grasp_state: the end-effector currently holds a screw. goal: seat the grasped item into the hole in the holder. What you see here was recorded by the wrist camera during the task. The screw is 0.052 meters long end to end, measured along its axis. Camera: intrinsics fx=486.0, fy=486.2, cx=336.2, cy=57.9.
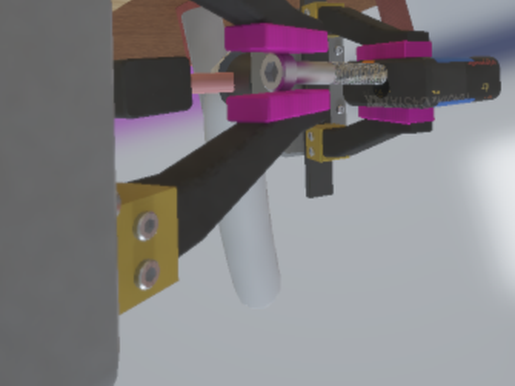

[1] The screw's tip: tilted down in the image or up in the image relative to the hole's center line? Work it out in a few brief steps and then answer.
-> Tip at [379, 74]
50 mm back along its center line: [275, 72]
If it were straight, that would be at [272, 79]
The difference has a component of 6.7 px up in the image
At about 3.22 px/mm, that's 6.7 / 3.22 = 2.1 mm
Its rear end leans asin(2.1 / 50) = 2° that way, so its tip points down in the image
So: down
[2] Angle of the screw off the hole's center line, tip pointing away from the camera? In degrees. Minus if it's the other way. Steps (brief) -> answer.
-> If it were straight, the screw would be seen about 42° from end-on
It's seen about 40° from end-on
Its rear end leans 42 - 40 = 2° toward the camera, so its tip points away from the camera
So: 2
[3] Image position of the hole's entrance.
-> [380, 86]
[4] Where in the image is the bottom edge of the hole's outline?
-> [381, 98]
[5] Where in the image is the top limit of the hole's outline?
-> [380, 75]
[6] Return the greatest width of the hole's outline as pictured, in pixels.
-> 22 px
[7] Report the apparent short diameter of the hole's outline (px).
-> 17 px
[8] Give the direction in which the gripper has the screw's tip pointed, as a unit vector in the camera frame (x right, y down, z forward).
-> [0.71, 0.04, 0.71]
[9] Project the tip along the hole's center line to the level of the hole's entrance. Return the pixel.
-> [381, 74]
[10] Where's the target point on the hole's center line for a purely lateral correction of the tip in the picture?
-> [379, 87]
